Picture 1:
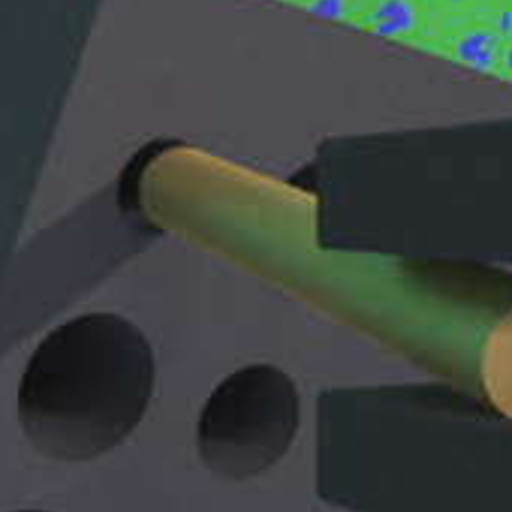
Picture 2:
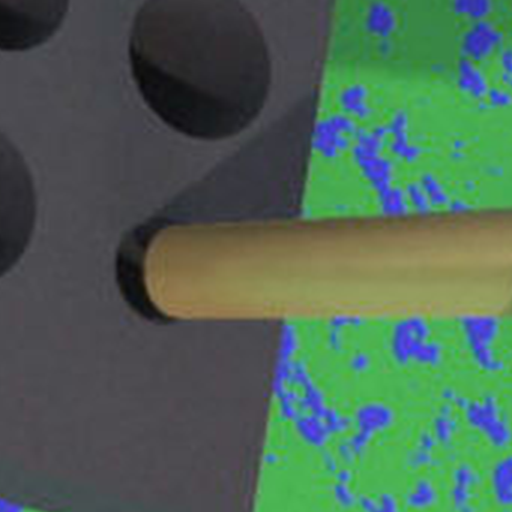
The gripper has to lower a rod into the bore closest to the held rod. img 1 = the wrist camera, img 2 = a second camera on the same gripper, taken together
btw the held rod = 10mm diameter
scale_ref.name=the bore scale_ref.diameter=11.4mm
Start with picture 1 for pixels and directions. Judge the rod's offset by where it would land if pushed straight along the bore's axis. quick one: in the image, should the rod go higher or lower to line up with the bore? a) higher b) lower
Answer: b

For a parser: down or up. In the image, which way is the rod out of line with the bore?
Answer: up

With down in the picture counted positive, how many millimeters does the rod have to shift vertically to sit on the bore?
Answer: 1 mm

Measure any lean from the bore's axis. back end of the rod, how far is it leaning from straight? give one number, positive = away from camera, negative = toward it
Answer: -17°

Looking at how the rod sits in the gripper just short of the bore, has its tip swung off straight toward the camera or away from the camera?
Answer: Its tip has swung 17° away from the camera.
